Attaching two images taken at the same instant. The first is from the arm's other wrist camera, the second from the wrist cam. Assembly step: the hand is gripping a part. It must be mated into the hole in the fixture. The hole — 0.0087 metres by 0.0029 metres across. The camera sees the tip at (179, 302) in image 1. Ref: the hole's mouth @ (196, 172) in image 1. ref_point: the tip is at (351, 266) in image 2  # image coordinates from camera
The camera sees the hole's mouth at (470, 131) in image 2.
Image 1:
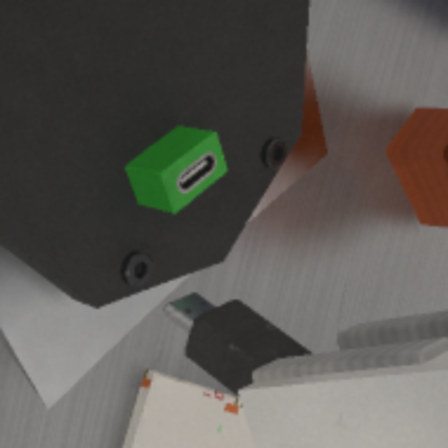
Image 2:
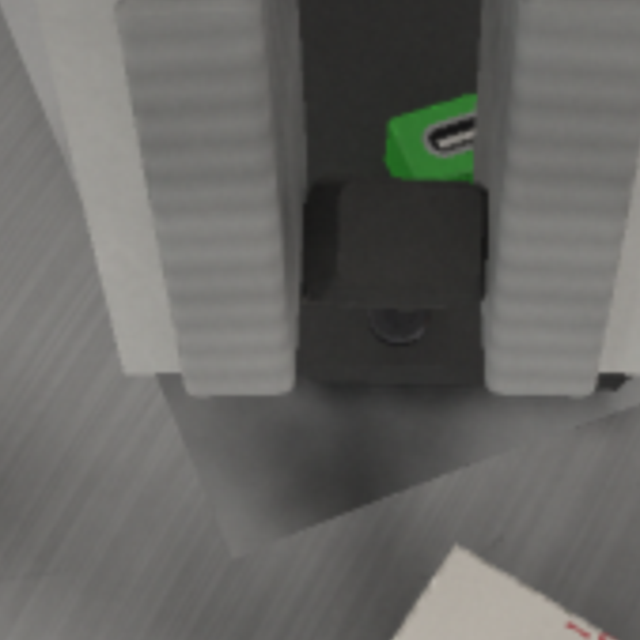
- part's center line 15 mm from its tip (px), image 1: (247, 353)
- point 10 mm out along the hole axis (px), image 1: (240, 182)
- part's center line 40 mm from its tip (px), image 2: (398, 241)
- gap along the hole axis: 7.7 mm
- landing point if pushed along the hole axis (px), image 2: (349, 294)
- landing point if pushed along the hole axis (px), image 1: (147, 291)
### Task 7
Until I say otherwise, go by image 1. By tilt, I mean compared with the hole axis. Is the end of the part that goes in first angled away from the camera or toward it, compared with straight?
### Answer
toward
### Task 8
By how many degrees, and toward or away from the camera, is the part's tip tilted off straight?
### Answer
10.7 degrees, toward the camera.
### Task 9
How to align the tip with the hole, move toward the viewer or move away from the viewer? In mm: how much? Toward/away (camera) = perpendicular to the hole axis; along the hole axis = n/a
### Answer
away, 3.2 mm
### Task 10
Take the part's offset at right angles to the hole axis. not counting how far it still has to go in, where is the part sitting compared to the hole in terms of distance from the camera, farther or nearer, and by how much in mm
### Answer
nearer, 3.2 mm
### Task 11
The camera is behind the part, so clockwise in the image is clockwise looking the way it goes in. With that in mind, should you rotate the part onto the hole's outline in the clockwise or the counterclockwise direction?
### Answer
Rotate it in the counterclockwise direction.
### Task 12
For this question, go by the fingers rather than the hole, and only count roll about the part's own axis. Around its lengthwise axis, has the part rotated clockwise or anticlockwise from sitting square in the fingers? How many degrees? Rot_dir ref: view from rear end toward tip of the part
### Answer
clockwise, 2.0°
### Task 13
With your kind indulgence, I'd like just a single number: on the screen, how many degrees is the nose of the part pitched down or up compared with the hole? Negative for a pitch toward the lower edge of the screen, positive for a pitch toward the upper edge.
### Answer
+15.9°
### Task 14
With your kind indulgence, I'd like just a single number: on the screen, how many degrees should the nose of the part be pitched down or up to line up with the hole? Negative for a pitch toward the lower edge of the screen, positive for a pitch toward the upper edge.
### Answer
-15.9°
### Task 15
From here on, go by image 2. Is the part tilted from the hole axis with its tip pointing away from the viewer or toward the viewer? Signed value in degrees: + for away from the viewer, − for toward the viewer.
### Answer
18.2
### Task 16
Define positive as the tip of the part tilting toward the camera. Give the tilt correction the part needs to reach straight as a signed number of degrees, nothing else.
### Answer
18.2
